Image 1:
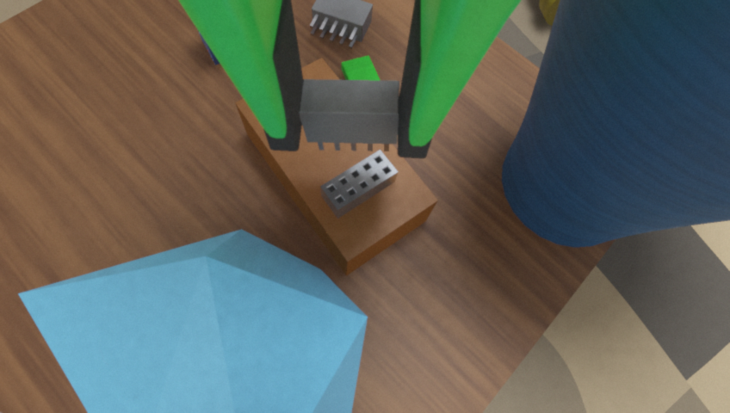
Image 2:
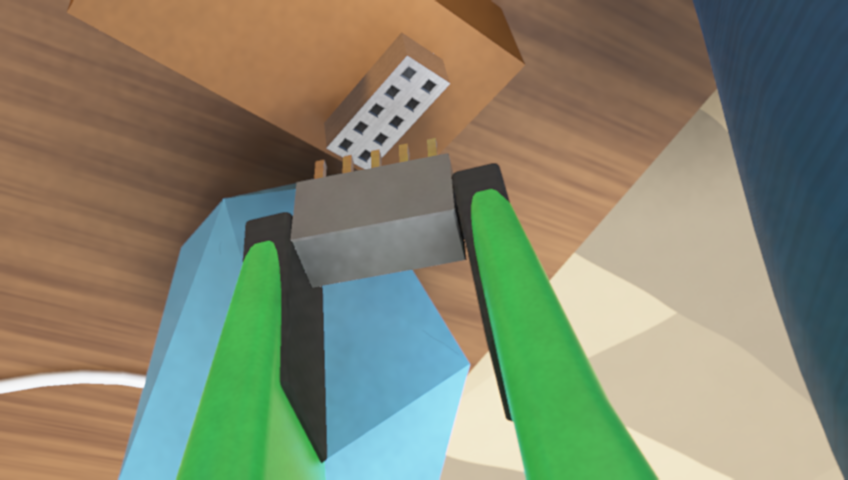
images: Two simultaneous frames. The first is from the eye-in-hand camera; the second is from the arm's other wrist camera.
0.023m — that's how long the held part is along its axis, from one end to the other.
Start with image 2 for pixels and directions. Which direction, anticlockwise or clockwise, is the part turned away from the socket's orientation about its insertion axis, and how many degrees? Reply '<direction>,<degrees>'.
clockwise,38

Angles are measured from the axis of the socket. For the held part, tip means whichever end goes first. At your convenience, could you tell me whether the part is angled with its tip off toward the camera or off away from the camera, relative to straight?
Away

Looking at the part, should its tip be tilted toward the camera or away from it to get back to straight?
toward

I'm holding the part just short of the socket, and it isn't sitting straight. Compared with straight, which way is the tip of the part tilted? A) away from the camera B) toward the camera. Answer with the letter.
A

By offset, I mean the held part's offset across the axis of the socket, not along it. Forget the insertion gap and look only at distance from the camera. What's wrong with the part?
Too close to the camera.

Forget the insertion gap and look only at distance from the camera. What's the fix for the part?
Move it away from the camera.

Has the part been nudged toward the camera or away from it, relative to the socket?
Toward it

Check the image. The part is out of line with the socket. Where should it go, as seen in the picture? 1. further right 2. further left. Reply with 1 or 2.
1

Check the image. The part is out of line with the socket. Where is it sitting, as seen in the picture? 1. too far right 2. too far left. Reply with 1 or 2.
2

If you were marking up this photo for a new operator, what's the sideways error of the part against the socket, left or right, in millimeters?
Left, 3 mm

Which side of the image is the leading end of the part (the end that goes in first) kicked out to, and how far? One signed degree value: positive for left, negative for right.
-6°

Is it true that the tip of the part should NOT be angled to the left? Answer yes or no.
no

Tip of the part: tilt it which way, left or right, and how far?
6° to the left
